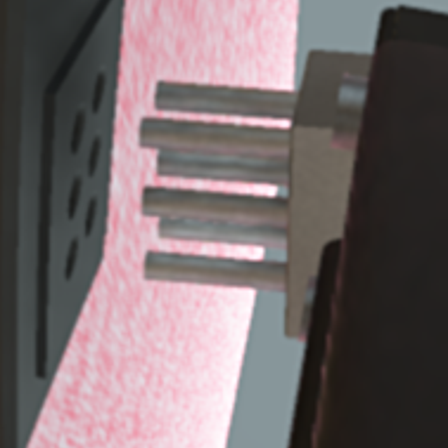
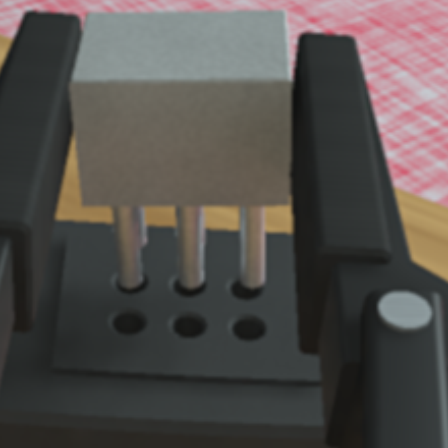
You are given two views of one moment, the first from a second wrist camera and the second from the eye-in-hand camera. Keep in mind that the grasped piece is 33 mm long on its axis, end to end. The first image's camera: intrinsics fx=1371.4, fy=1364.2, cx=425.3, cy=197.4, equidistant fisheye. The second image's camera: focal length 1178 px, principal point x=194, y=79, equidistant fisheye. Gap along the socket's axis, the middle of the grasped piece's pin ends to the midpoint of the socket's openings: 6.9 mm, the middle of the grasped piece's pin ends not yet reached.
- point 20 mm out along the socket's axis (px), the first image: x=272, y=210
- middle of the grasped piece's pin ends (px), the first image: x=151, y=180
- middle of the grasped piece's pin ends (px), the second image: x=192, y=260
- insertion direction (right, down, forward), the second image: [-0.08, 0.84, 0.53]
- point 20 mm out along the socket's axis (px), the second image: x=199, y=188
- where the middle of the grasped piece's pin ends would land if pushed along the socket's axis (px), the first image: x=88, y=168
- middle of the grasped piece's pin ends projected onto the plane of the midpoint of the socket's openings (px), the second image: x=188, y=298
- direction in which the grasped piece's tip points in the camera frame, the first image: [-1.00, -0.08, -0.02]
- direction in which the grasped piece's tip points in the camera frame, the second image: [0.03, 0.86, 0.51]
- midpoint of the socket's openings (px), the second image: x=187, y=304

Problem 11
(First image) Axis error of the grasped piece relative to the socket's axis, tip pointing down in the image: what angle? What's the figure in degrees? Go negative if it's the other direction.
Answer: +6

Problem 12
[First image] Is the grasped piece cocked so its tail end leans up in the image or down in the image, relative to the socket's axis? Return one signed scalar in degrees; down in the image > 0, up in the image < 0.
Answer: -6

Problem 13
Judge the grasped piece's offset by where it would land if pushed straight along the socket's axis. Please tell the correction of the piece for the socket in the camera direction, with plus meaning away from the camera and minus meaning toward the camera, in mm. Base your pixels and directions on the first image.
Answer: -1 mm

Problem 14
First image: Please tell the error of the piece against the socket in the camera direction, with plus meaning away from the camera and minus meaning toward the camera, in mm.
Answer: +1 mm
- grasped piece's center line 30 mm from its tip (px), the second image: x=183, y=65

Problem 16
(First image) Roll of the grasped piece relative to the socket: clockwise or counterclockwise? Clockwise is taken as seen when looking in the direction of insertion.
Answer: clockwise
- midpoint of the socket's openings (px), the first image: x=85, y=174
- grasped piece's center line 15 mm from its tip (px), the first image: x=293, y=192

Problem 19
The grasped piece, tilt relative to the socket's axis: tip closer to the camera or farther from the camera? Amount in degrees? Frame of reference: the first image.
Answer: farther, 2 degrees

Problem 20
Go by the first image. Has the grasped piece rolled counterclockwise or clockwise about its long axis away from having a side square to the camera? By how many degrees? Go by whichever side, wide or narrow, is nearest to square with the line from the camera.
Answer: counterclockwise, 32 degrees

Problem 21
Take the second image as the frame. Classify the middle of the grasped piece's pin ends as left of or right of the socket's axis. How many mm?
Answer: 0 mm

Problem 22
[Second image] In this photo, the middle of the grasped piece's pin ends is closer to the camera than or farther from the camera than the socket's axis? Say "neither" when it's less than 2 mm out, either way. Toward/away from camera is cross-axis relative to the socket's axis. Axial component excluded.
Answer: neither

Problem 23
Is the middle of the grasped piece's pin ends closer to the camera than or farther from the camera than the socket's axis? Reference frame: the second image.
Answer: farther
